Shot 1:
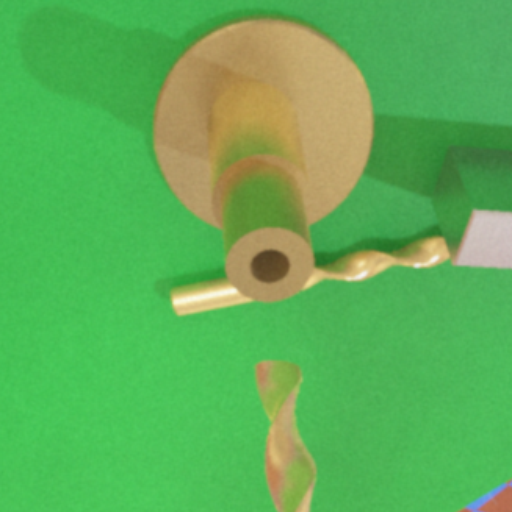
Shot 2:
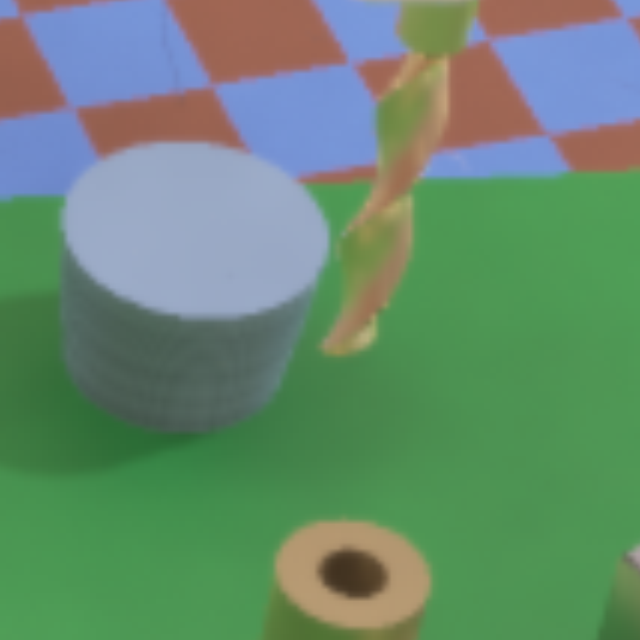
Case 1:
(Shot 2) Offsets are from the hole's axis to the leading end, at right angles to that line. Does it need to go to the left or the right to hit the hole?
right

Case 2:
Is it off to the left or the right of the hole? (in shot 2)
left

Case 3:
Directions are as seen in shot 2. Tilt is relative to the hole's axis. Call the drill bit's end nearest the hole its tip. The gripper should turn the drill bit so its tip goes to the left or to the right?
So the tip goes to the right.

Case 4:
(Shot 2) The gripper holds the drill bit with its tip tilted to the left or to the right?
The tip is tilted to the left.

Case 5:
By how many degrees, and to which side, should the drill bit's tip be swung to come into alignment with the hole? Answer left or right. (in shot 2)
2 degrees, right

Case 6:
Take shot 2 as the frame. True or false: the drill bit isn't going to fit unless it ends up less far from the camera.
True

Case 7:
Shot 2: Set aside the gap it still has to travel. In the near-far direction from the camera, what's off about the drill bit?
It's too far from the camera.
